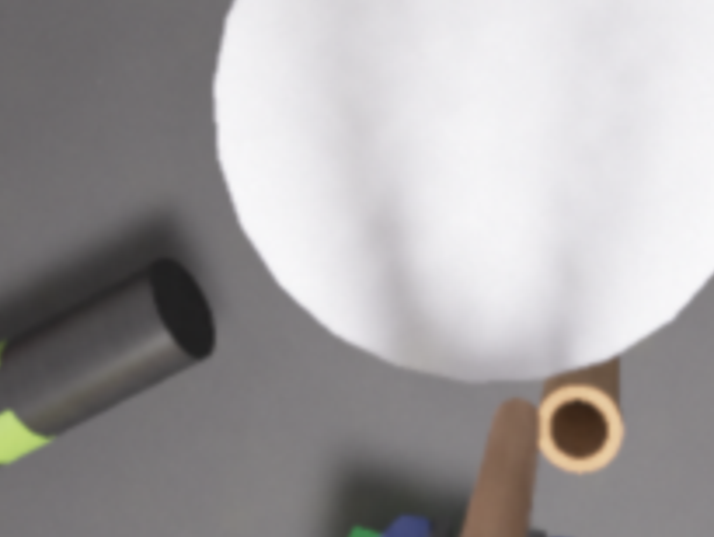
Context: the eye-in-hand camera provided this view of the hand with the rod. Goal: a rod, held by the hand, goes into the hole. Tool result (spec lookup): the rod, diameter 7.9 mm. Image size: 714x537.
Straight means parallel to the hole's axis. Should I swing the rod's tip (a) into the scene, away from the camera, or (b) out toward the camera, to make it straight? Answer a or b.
b
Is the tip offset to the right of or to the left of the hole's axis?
Left
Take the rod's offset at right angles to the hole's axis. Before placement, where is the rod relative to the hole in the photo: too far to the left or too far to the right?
It's too far to the left.
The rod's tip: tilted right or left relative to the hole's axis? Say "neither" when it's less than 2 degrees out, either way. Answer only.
neither
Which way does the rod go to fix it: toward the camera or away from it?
Away from the camera, 1.6 mm.
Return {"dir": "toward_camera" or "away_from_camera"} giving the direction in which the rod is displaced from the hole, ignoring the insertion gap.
{"dir": "toward_camera"}
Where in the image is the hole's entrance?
(578, 429)
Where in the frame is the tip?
(517, 423)
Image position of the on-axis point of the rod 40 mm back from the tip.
(496, 532)
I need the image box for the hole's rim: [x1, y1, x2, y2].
[547, 398, 609, 460]
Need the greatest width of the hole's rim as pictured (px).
63 px
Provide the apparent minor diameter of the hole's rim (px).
60 px
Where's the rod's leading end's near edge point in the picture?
(521, 398)
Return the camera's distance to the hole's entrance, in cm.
19.0 cm
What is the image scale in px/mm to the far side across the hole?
6.1
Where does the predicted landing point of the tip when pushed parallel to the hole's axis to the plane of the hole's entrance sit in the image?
(520, 408)
